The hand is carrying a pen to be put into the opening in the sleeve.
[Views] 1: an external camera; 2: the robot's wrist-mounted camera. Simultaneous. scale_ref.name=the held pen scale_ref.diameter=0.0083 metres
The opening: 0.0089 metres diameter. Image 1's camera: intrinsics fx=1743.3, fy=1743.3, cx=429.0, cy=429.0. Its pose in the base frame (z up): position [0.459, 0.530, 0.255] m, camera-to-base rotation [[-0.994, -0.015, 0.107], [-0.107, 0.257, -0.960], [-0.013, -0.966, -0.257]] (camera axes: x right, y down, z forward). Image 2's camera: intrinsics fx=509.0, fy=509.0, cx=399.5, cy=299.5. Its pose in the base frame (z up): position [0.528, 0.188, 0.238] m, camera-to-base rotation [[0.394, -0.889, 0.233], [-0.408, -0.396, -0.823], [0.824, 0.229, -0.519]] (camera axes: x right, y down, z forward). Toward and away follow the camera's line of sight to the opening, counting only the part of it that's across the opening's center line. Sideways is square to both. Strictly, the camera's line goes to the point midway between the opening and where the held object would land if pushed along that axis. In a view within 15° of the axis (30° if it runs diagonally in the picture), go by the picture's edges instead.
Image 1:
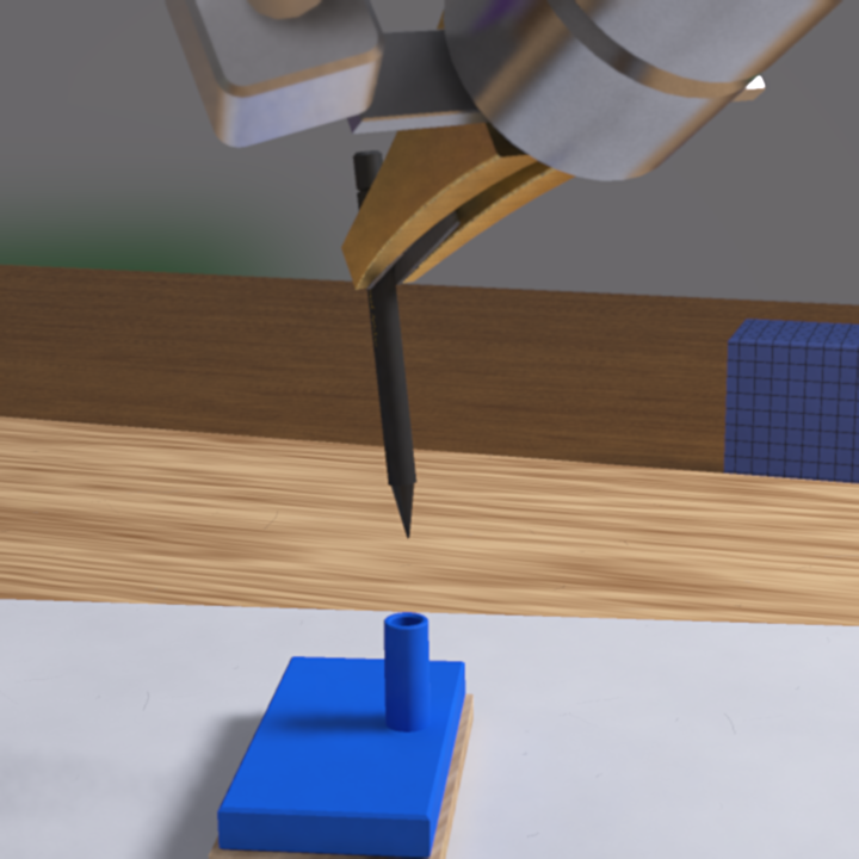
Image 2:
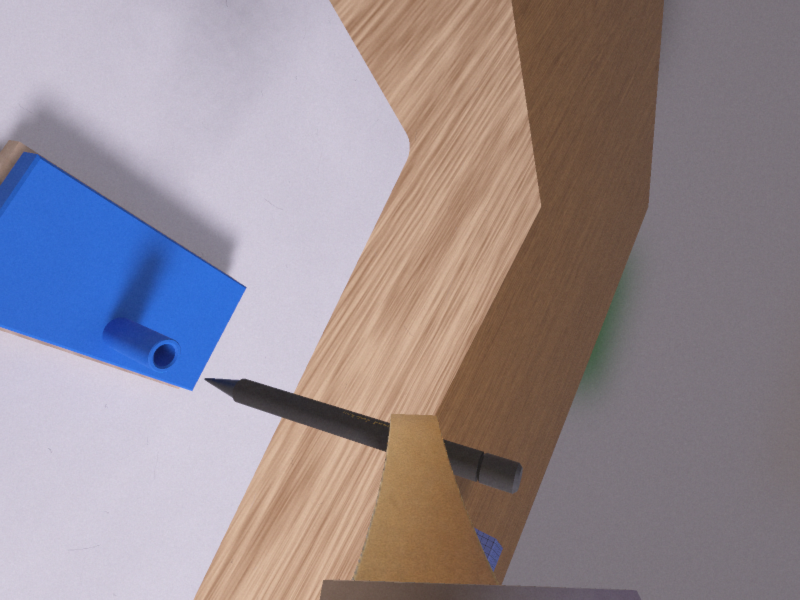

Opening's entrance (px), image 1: (406, 619)
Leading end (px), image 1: (408, 538)
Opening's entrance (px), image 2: (165, 355)
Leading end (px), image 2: (205, 378)
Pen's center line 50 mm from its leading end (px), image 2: (327, 417)
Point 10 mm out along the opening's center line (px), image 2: (181, 363)
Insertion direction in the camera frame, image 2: [-0.82, -0.23, 0.52]
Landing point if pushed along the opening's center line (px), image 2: (163, 358)
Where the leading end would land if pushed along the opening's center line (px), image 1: (409, 620)
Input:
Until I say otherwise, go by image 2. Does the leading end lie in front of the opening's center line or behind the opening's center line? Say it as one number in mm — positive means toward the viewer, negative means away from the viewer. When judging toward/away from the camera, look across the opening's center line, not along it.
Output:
0.4
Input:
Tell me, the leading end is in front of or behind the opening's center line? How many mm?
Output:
In front, 0.4 mm
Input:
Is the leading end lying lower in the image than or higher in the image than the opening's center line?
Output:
Lower
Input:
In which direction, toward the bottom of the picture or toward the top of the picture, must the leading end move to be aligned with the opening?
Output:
Up
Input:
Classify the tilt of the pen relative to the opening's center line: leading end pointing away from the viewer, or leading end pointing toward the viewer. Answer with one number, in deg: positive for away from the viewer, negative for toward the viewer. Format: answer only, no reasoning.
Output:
-7.0
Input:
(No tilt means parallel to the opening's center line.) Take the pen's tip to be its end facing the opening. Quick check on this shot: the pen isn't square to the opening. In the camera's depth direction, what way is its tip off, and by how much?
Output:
Toward the camera, 7.0°
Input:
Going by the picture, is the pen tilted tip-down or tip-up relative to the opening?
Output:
tip-down
